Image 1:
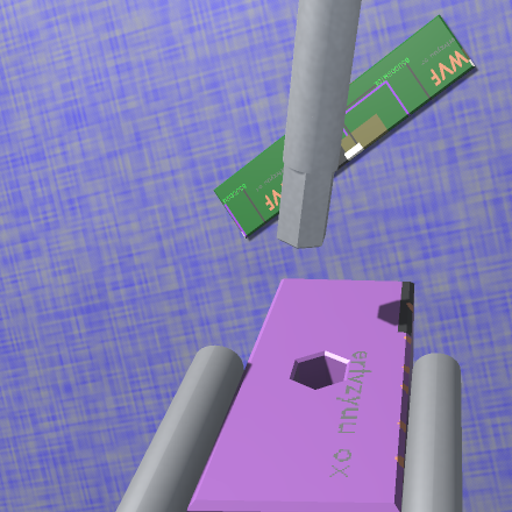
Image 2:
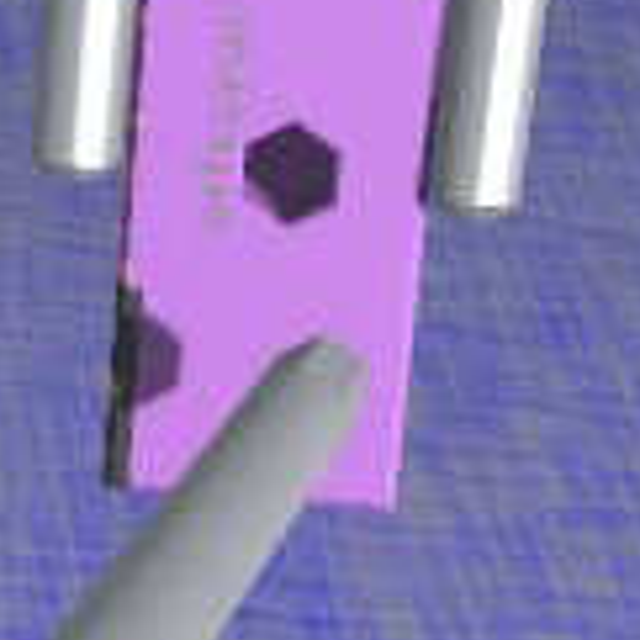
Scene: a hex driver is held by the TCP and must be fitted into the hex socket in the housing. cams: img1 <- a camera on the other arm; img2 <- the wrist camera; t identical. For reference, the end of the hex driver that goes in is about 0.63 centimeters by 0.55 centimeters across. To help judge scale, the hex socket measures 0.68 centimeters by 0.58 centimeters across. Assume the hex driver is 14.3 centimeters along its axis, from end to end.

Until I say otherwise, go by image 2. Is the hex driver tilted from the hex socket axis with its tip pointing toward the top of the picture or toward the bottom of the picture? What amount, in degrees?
down, 1°

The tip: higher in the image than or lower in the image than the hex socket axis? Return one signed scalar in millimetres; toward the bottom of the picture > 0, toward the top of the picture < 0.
10.1

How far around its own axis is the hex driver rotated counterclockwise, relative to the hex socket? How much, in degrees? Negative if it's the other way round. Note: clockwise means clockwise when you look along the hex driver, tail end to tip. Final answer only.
0

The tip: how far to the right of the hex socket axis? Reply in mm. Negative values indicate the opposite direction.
2.5

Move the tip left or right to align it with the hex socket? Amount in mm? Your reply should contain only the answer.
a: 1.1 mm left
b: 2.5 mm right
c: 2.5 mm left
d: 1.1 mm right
c

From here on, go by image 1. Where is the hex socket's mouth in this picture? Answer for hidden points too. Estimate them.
(320, 369)

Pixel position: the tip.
(301, 238)

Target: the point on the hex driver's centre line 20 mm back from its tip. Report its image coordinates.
(321, 78)

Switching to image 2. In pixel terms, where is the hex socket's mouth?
(287, 176)

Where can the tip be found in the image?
(322, 381)

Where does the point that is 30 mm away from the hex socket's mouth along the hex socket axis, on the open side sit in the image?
(280, 290)

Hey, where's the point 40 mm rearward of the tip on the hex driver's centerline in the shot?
(183, 573)

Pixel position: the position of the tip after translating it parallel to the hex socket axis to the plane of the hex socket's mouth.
(322, 329)

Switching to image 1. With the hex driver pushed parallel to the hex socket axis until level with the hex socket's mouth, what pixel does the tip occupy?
(307, 322)

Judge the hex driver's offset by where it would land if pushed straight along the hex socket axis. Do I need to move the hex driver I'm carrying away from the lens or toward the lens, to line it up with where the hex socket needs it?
I need to move it toward the lens.

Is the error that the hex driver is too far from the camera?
Yes
